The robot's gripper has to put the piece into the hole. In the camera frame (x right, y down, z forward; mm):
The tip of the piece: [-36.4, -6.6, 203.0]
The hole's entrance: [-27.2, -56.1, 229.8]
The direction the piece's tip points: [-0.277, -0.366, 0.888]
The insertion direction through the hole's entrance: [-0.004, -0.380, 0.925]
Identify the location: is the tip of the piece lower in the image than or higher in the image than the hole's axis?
lower
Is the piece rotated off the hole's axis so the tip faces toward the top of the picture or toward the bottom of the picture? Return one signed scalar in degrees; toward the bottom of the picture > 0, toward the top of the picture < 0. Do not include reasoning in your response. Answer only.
0
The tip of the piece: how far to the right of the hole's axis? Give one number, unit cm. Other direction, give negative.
-0.9
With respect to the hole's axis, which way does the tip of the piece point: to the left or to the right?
left
